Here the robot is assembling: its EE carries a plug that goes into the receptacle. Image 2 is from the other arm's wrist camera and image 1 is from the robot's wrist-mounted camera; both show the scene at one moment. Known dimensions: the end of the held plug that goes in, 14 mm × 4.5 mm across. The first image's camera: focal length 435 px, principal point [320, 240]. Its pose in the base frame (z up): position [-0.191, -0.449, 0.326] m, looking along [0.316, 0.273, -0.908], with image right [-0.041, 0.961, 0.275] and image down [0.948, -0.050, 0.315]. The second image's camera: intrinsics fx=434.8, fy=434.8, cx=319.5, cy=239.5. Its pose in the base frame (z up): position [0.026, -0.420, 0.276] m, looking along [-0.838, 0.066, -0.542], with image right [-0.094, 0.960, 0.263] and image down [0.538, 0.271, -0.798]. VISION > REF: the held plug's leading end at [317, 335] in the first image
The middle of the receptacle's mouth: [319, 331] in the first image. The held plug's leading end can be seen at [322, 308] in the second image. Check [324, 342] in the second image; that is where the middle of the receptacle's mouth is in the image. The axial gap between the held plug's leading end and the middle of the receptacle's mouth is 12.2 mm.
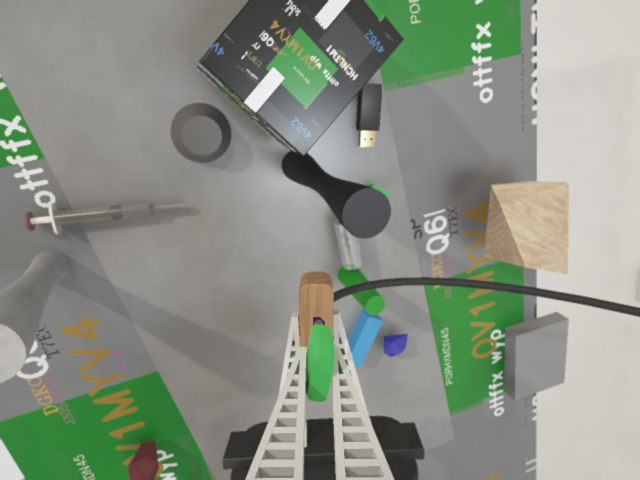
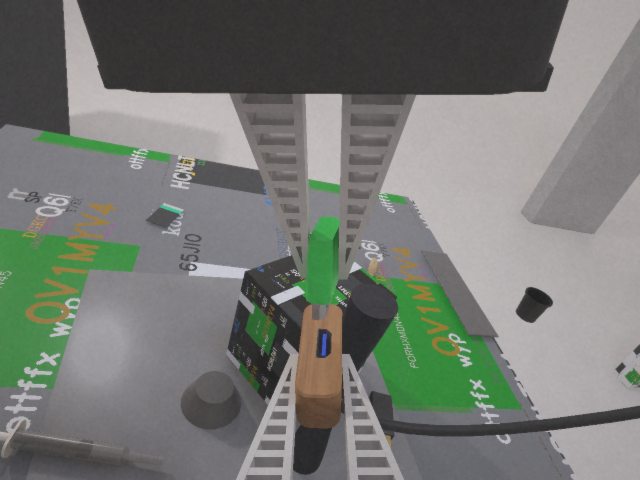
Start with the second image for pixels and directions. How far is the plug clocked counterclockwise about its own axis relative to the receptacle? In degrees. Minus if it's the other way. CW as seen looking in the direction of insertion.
-11
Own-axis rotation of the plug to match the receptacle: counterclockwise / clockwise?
Counterclockwise
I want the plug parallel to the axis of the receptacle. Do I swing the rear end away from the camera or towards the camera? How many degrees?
Towards, 1°
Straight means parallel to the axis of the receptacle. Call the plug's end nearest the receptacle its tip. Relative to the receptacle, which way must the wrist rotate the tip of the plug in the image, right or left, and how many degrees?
Right, 2 degrees
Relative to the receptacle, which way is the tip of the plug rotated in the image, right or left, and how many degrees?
Left, 2 degrees
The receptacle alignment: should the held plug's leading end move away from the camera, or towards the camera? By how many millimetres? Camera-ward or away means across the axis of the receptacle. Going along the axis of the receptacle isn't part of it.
Towards, 5 mm
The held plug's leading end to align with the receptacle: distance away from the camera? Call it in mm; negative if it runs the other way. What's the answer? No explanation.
-5
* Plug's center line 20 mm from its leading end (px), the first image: [319, 360]
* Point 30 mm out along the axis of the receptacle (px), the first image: [319, 369]
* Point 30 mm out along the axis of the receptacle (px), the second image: [324, 276]
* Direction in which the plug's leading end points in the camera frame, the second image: [-0.03, 0.87, 0.49]
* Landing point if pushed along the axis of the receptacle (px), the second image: [322, 333]
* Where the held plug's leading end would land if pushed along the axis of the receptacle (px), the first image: [317, 322]
